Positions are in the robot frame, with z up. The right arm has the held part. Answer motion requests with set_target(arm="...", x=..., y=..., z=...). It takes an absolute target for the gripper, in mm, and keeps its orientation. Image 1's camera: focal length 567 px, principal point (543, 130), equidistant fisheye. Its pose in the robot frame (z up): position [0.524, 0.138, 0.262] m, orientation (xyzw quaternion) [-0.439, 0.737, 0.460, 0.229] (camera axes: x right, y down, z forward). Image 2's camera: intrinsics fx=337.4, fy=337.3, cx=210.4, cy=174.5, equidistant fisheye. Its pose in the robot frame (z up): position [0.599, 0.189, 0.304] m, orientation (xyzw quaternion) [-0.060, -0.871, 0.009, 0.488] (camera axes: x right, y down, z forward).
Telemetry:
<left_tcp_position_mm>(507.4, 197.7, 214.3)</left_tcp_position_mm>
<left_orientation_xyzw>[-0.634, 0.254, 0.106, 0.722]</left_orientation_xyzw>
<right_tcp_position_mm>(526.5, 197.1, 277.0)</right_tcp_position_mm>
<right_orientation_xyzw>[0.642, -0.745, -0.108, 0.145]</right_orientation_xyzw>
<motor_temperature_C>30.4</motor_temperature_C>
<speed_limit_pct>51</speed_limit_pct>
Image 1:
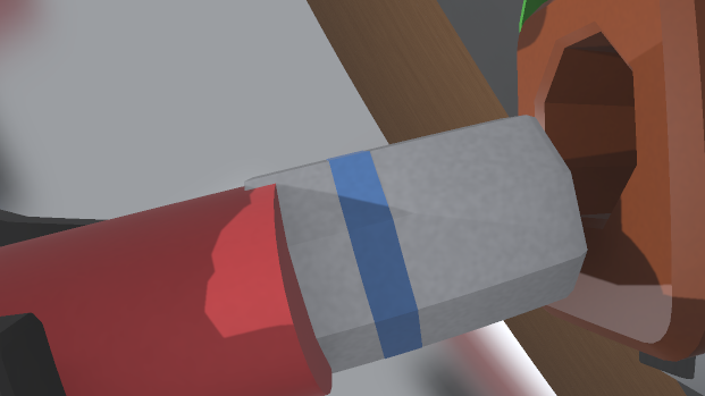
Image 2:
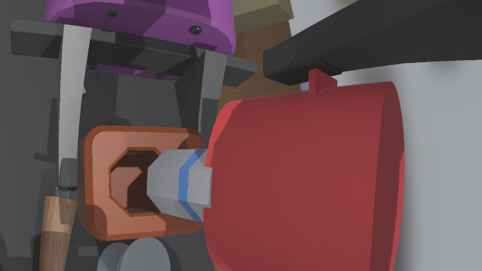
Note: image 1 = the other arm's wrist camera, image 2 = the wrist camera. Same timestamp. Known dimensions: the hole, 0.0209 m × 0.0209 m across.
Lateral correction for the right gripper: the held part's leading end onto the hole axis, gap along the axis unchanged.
set_target(arm="right", x=533.8, y=196.0, z=272.8)

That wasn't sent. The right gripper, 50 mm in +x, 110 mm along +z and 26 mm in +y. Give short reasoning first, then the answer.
Now at (526.5, 197.1, 277.0)
Move by (50.0, 26.0, 110.0)
x: 526.5 + 50.0 = 576.5
y: 197.1 + 26.0 = 223.1
z: 277.0 + 110.0 = 387.0
Answer: set_target(arm="right", x=576.5, y=223.1, z=387.0)
